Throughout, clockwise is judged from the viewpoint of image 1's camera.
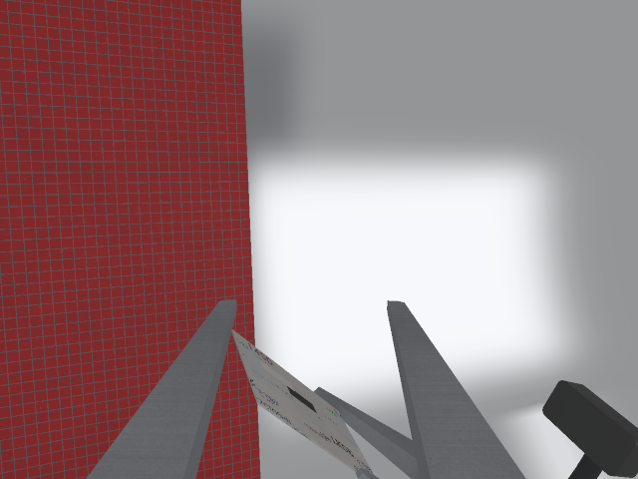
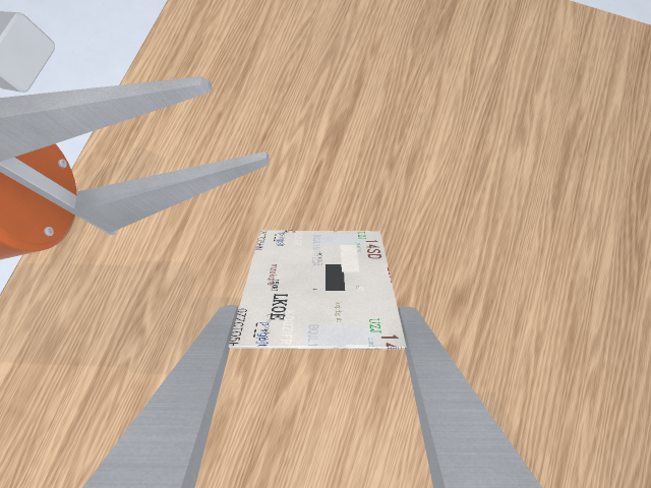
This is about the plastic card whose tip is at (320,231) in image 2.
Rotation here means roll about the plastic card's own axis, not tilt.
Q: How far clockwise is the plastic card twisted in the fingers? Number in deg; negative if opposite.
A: 0
